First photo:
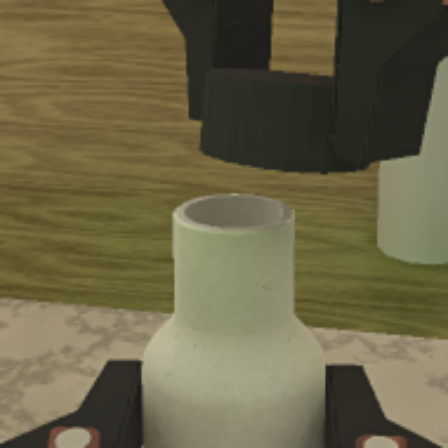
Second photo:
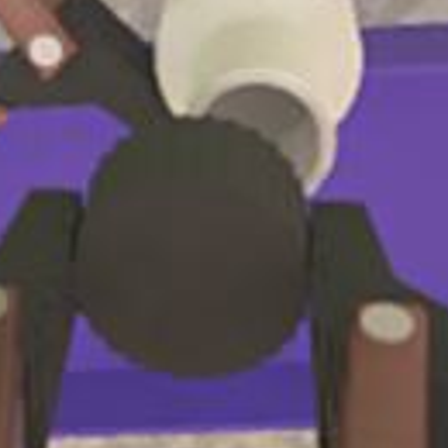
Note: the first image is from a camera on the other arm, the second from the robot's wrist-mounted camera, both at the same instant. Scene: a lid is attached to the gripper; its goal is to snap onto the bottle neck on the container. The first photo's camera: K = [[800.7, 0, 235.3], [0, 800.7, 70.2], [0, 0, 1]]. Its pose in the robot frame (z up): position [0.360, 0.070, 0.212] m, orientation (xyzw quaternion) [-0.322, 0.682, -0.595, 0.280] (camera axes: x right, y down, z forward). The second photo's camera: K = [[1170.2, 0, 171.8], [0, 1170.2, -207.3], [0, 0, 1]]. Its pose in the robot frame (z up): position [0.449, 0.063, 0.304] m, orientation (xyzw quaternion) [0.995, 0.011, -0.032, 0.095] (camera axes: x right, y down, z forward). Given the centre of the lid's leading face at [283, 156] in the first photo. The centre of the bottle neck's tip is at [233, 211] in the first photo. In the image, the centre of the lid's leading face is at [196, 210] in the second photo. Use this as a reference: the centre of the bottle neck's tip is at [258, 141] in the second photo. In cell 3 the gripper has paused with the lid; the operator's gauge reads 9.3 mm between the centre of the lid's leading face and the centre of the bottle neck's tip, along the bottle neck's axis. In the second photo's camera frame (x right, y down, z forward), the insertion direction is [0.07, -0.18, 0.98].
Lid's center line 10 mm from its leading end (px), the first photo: [290, 88]
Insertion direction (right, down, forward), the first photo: [0.00, 0.99, 0.14]
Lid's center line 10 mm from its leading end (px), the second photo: [192, 271]
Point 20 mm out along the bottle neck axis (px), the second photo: [258, 233]
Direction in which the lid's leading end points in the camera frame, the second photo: [0.07, -0.30, 0.95]
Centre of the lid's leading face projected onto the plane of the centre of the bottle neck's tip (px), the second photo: [200, 169]
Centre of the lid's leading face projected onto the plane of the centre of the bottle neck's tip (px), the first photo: [283, 216]
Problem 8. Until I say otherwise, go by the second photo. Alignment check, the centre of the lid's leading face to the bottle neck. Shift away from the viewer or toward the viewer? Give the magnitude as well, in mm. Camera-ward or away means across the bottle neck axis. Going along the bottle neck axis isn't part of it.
4.1 mm toward
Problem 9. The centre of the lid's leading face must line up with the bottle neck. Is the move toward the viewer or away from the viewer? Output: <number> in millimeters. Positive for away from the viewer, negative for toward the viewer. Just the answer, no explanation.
-4.1
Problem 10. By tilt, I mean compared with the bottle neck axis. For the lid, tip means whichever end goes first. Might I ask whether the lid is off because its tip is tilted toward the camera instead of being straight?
Yes
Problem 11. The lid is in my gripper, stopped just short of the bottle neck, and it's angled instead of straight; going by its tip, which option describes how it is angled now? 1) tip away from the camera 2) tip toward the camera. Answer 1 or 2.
2
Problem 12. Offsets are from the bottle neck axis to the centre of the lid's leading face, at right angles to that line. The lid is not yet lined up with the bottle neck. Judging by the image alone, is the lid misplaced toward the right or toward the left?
Toward the left
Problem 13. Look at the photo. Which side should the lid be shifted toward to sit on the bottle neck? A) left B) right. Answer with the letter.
B
